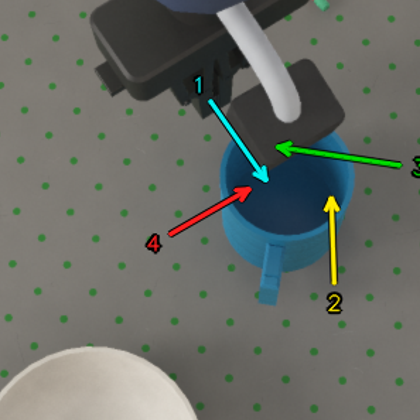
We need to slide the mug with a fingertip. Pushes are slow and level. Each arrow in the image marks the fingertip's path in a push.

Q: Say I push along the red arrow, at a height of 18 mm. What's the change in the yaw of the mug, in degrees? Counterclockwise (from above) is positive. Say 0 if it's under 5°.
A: -44
